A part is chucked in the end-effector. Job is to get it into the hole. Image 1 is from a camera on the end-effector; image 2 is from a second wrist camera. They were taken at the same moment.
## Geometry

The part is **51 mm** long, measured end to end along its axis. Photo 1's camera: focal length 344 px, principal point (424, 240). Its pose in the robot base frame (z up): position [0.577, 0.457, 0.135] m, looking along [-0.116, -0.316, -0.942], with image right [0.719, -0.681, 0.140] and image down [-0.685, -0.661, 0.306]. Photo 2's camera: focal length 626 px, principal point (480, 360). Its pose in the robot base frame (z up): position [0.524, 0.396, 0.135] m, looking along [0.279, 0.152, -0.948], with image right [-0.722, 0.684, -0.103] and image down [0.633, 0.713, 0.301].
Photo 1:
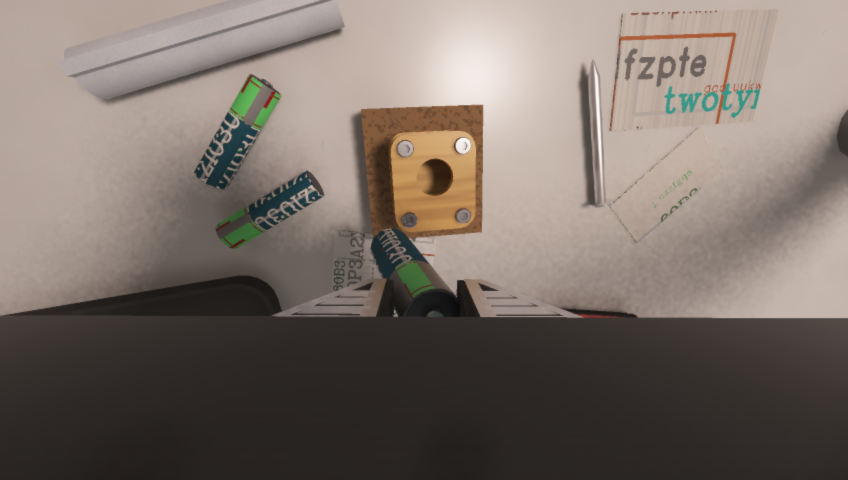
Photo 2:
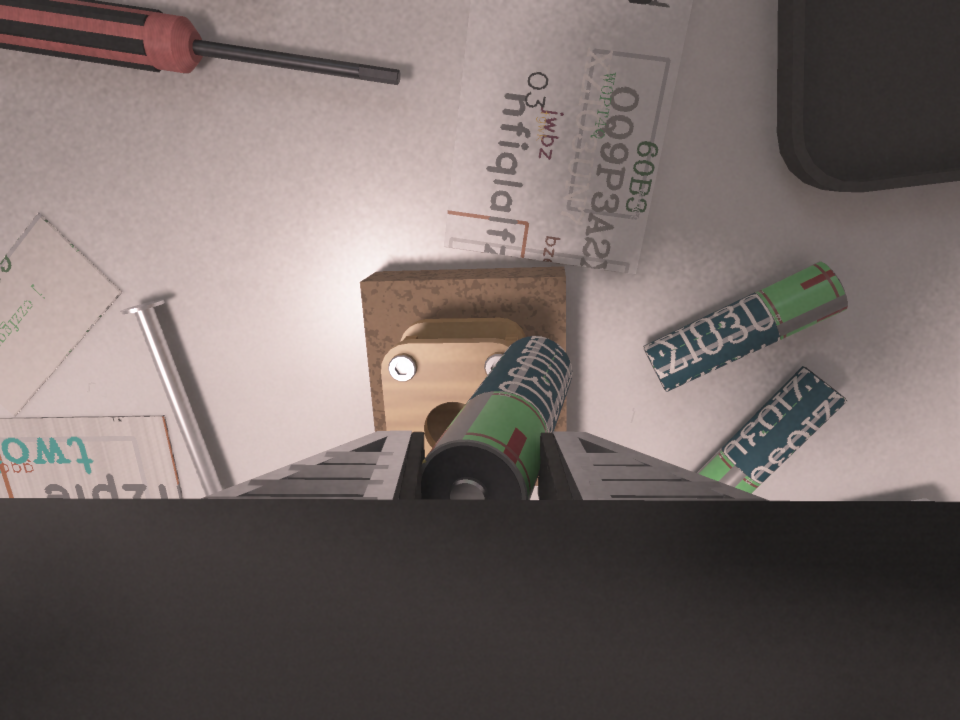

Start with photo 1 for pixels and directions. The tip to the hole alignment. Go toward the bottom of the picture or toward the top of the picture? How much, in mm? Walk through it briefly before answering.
Tip at (390, 247), hole at (435, 177)
Gap along the axis ≈ 18.4 mm
Pushed straight in, it lands at (388, 232)
Its miss has a component of 53.5 px toward the bottom of the picture
Scale that way ≈ 2.44 px/mm
Offset = 53.5 / 2.44 = 21.9 mm
=> up, 21.9 mm
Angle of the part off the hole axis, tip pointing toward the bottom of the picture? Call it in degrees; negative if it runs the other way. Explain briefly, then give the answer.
Tip at (390, 247)
30 mm back along its center line: (411, 281)
If it were straight, that would be at (395, 282)
The difference has a component of 0.4 px toward the bottom of the picture
At about 3.29 px/mm, that's 0.4 / 3.29 = 0.1 mm
Its tail end leans asin(0.1 / 30) = 0° that way
=> 0
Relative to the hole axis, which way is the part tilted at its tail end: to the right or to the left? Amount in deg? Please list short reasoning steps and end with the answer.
Tip at (390, 247)
30 mm back along its center line: (411, 281)
If it were straight, that would be at (395, 282)
The difference has a component of 15.7 px to the right
At about 3.6 px/mm, that's 15.7 / 3.6 = 4.4 mm
Its tail end leans asin(4.4 / 30) = 8° that way, so its tip points to the left
=> right, 8°
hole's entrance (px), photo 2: (454, 430)
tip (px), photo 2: (536, 370)
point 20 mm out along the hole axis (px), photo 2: (440, 469)
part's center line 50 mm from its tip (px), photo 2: (470, 494)
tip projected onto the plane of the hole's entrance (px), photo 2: (537, 344)
